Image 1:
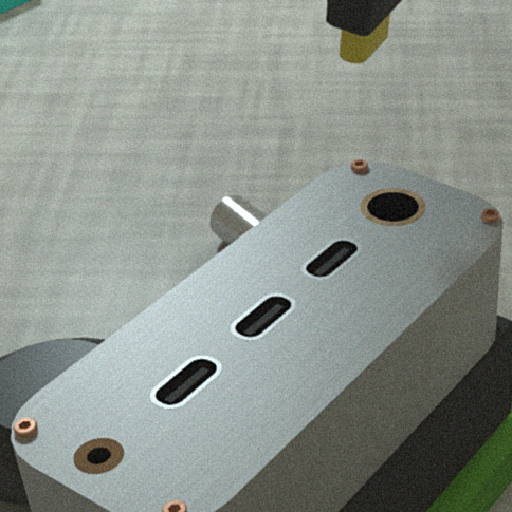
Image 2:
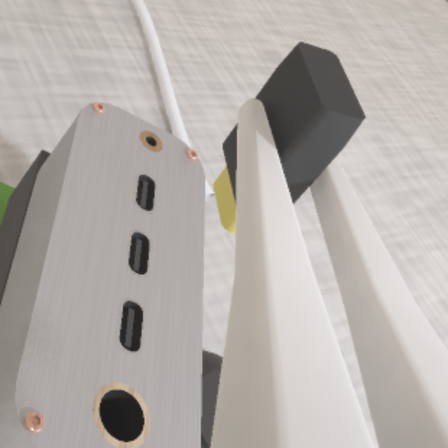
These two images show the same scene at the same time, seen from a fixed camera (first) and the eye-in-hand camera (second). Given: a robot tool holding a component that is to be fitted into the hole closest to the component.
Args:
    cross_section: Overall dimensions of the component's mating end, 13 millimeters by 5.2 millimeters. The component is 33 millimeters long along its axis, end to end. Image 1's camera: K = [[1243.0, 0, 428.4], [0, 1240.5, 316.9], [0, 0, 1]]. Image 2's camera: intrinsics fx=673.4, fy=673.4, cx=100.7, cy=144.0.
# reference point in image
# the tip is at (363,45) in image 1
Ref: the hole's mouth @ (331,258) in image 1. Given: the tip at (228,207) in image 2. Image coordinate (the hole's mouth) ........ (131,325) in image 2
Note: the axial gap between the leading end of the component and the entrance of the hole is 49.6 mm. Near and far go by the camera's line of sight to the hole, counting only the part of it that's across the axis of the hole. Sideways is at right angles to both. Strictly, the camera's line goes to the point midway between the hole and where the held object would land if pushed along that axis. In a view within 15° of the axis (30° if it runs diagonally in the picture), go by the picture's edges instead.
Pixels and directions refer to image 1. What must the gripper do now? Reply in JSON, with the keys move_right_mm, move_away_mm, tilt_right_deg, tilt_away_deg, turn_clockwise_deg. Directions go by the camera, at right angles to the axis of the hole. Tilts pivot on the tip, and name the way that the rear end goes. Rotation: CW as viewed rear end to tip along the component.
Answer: {"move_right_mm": -7.4, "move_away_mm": 2.4, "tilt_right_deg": -6, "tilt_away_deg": 5, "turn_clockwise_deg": 10}

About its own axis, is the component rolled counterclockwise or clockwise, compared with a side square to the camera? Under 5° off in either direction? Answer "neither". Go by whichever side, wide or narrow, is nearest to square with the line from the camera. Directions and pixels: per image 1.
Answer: clockwise
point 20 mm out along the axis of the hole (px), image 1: (328,177)
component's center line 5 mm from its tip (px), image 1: (366,21)
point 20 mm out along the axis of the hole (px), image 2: (176,286)
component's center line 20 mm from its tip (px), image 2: (285,135)
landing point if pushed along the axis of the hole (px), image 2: (103,323)
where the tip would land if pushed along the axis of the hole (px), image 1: (368,264)

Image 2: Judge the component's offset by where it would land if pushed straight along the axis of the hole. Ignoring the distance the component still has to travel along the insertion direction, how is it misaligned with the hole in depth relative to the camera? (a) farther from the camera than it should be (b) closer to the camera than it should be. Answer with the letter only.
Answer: b

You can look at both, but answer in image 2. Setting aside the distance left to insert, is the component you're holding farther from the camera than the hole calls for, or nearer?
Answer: Nearer
